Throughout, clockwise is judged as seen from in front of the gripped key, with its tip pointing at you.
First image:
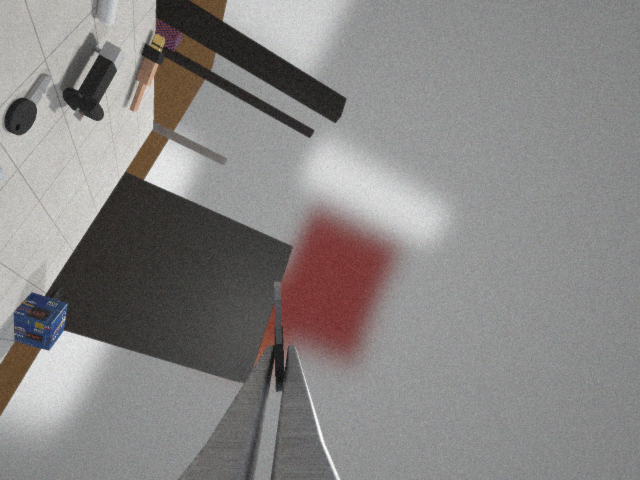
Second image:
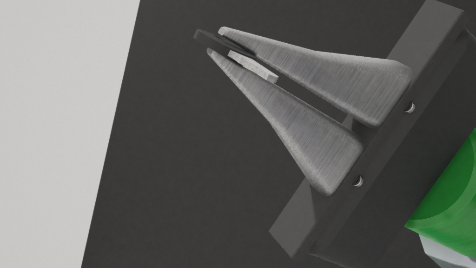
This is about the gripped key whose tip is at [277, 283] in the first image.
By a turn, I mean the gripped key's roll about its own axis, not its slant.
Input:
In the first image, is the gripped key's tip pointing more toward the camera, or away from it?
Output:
Toward
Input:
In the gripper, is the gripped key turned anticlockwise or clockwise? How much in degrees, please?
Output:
Anticlockwise, 7°
